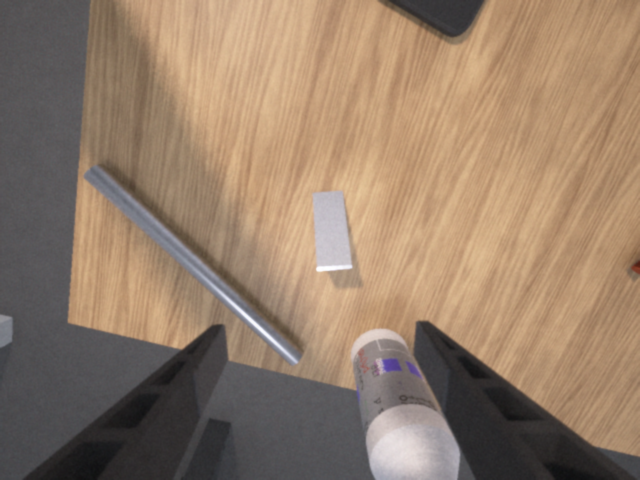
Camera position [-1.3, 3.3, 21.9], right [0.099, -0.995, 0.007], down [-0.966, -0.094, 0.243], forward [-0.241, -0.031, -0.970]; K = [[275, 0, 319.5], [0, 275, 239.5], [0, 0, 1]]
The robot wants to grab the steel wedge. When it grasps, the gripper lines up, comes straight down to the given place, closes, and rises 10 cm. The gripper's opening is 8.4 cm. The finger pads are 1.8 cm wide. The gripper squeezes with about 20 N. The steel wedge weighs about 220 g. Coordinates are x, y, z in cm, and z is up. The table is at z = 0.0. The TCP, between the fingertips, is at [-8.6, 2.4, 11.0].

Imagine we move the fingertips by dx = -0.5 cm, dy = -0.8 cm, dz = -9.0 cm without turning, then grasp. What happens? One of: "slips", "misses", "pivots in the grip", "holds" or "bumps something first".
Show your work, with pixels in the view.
Open fingertips: [275, 278] and [383, 276]
Their height above the table: 2.0 cm
Way in: clear.
Between the pads: nothing. They close 0.6 cm to the side of it.
Answer: misses

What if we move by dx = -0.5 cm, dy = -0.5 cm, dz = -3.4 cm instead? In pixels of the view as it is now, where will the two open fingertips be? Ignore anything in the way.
[255, 314] and [401, 312]

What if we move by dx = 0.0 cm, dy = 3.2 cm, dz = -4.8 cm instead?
[200, 290] and [336, 288]

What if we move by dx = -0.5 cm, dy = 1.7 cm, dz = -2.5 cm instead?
[210, 319] and [366, 316]

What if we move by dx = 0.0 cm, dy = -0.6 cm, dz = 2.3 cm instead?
[222, 379] and [450, 375]

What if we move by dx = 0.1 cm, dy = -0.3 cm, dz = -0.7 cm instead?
[238, 330] and [415, 327]

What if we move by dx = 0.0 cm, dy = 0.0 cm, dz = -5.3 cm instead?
[254, 291] and [385, 288]

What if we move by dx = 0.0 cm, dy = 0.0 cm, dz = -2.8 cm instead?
[243, 311] and [397, 308]

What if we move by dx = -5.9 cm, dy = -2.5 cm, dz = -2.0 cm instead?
[280, 413] and [426, 411]
